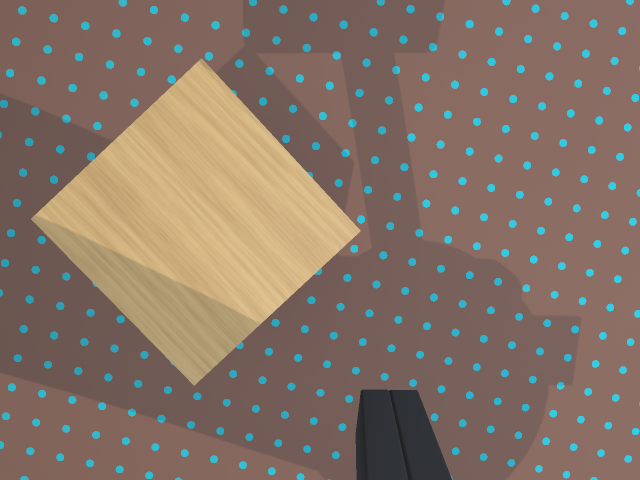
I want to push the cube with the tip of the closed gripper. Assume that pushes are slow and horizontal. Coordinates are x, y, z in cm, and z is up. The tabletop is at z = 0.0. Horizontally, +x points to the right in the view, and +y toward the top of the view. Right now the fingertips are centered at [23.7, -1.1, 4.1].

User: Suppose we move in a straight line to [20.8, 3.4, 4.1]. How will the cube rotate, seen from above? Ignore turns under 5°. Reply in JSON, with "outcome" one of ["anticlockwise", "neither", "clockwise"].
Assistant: {"outcome": "anticlockwise"}
